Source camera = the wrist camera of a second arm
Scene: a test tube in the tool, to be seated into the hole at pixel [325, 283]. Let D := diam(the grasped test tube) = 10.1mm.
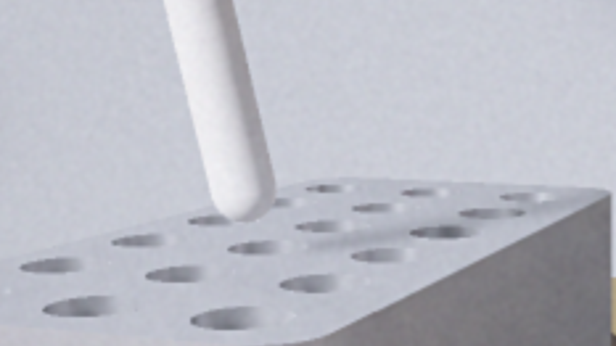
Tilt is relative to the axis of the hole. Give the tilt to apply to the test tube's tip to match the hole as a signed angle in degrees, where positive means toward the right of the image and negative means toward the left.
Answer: -11°
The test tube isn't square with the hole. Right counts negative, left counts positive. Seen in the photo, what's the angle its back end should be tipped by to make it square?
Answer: -11°
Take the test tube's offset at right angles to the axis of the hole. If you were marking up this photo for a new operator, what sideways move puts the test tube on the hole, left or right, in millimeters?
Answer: Right, 10.6 mm
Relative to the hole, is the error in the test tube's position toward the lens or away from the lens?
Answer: Away from the lens
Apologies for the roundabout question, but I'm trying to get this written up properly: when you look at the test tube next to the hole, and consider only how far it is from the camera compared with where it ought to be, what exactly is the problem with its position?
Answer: It's too far from the camera
